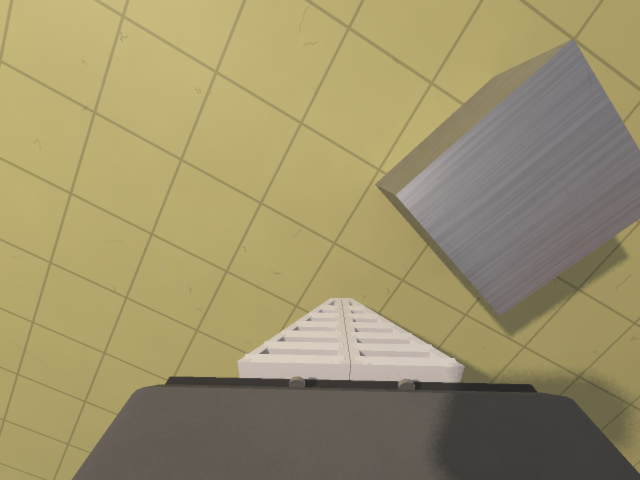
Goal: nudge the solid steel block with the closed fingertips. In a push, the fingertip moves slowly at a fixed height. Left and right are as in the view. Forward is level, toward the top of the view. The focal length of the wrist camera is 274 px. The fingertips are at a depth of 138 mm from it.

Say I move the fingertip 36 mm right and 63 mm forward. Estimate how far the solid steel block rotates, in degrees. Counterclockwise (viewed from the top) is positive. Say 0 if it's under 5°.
-18

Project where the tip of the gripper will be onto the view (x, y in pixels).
(426, 178)

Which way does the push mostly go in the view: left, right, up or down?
up

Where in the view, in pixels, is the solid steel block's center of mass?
(496, 190)

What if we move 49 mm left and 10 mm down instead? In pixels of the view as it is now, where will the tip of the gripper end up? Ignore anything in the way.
(249, 295)

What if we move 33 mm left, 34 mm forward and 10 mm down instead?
(274, 236)

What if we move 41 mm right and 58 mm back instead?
(411, 398)

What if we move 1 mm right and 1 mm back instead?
(343, 307)
